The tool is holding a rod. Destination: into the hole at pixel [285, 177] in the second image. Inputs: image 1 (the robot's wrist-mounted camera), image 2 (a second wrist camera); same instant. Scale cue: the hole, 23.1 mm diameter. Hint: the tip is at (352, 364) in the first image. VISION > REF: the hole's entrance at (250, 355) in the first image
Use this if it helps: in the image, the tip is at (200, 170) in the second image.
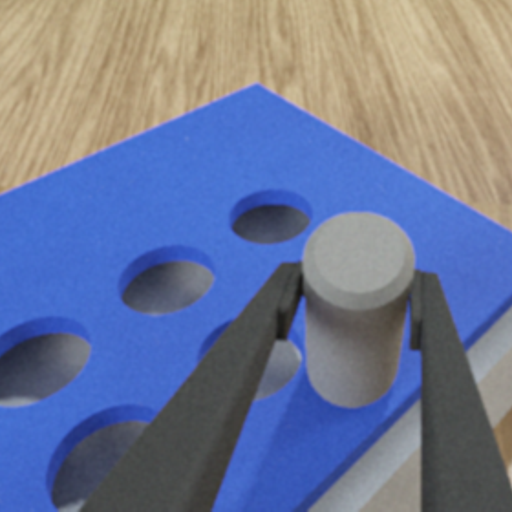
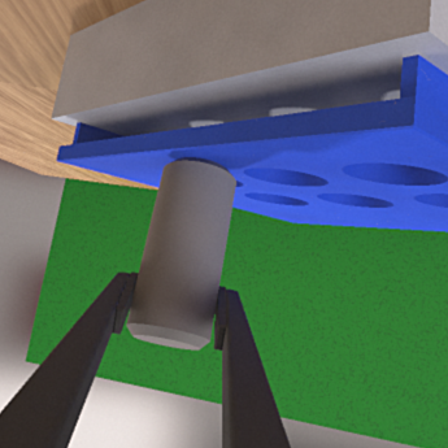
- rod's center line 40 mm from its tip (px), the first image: (358, 263)
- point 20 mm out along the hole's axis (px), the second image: (275, 252)
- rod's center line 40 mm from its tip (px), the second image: (169, 325)
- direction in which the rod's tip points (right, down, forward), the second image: [0.17, -0.87, 0.45]
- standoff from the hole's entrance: 2.0 mm
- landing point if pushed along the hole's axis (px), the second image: (202, 163)
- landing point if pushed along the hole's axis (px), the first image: (352, 370)
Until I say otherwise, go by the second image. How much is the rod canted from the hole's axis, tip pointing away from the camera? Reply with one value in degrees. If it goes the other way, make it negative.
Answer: 13.4
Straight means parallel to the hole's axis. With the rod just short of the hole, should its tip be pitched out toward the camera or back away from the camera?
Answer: Out toward the camera
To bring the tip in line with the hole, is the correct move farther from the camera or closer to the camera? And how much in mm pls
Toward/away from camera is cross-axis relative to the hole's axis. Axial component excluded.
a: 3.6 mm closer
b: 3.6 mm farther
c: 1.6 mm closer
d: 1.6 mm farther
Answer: b
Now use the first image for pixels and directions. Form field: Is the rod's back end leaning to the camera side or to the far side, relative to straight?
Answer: The back end leans 13.4° to the camera side.
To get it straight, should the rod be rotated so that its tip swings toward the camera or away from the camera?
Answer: Toward the camera
